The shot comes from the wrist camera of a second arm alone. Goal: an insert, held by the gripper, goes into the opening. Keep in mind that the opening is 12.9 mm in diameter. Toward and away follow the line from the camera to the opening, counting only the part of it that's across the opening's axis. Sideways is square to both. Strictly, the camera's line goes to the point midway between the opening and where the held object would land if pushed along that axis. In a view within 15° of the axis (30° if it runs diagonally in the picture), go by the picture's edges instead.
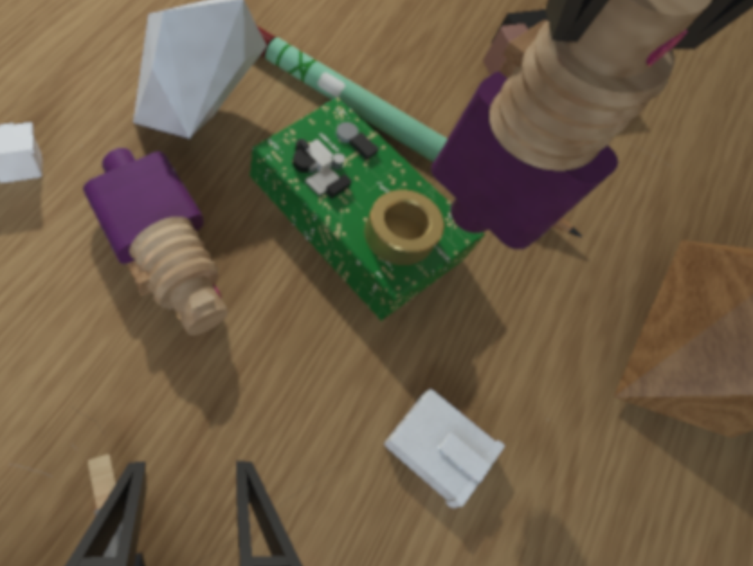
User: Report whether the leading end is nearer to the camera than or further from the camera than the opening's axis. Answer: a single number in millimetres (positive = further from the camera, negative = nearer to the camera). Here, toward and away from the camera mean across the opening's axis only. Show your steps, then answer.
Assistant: Leading end at (471, 214), opening at (407, 219)
Gap along the axis ≈ 18.4 mm
Pushed straight in, it lands at (445, 249)
Its miss has a component of 7.2 px nearer to the camera
Scale that way ≈ 2.89 px/mm
Offset = 7.2 / 2.89 = 2.5 mm
Answer: -2.5

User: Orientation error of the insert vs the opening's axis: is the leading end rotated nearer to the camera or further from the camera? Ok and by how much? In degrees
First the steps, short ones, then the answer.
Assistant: Leading end at (471, 214)
50 mm back along its center line: (589, 70)
If it were straight, that would be at (589, 62)
The difference has a component of 7.5 px nearer to the camera
At about 3.95 px/mm, that's 7.5 / 3.95 = 1.9 mm
Its upper end leans asin(1.9 / 50) = 2° that way, so its leading end points further from the camera
Answer: 2° further

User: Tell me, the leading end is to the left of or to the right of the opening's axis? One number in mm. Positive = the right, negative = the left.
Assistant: 13.3
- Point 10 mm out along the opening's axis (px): (419, 200)
